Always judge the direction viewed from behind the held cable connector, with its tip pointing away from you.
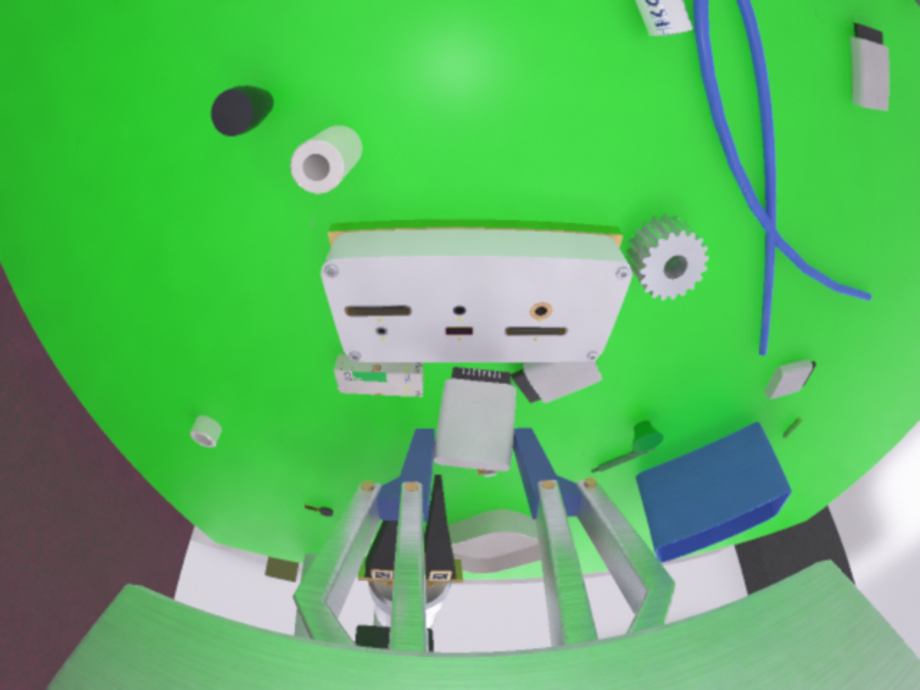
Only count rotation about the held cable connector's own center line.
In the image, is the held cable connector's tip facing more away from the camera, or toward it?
Away
